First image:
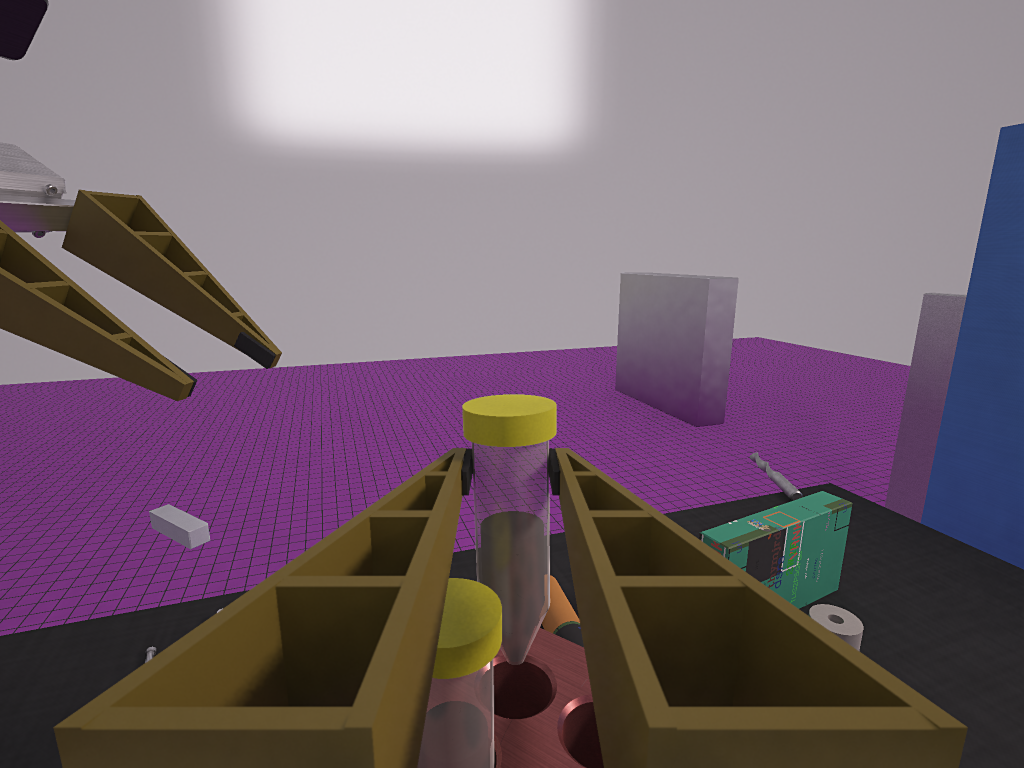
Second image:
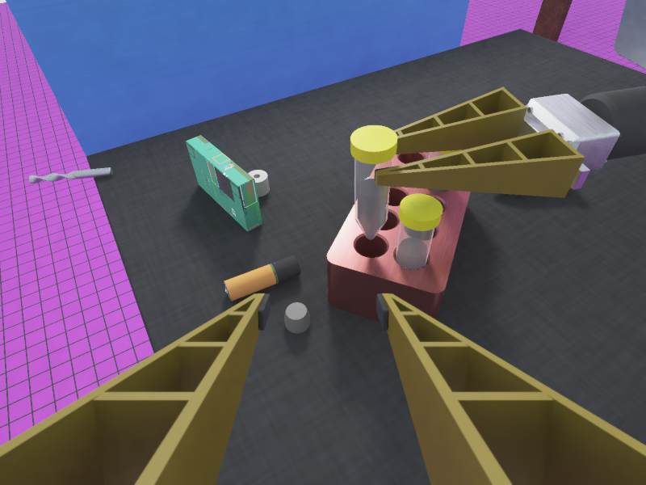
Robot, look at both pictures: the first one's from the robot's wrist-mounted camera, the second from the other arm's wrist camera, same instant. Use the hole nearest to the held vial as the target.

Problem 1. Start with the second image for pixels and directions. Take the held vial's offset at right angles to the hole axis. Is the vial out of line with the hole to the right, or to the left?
left

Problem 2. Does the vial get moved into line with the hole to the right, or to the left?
right

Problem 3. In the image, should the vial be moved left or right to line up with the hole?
Right

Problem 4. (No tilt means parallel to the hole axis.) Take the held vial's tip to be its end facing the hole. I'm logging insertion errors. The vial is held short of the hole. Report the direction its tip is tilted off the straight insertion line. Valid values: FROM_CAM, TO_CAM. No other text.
FROM_CAM

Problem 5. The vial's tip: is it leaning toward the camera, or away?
away

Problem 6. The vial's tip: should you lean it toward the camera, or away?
toward

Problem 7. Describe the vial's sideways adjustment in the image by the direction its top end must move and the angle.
Right, 2°
